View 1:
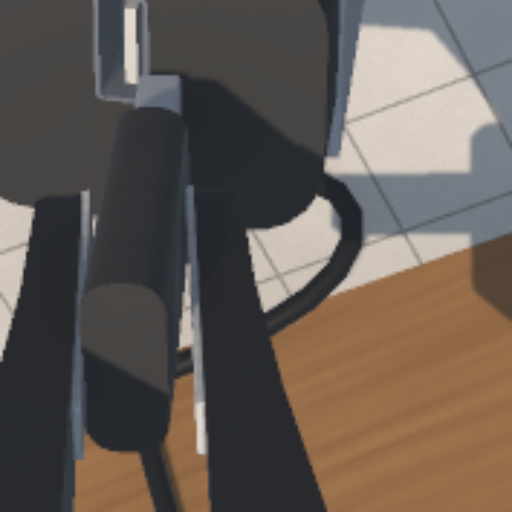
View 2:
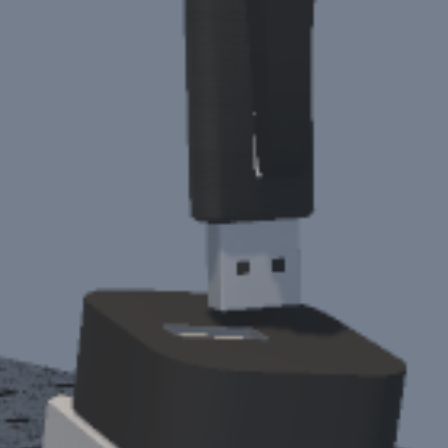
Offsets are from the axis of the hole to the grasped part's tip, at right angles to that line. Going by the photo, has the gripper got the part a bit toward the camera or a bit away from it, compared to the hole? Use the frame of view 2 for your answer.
A bit away from the camera, 7.6 mm.
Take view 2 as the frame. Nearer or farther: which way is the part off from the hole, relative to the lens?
Farther
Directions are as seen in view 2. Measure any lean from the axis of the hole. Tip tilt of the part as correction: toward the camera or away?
As correction, the tip should be tilted 3° away from the camera.
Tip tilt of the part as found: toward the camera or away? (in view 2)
As found, the tip is tilted 3° toward the camera.
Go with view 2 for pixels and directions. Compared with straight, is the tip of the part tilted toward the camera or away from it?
The tip is tilted 3° toward the camera.
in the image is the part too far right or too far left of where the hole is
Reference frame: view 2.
too far right
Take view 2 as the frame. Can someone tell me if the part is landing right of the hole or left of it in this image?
It's landing right of it.
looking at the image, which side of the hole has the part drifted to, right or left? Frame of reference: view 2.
right
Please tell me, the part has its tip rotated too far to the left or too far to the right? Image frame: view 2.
Too far to the right.
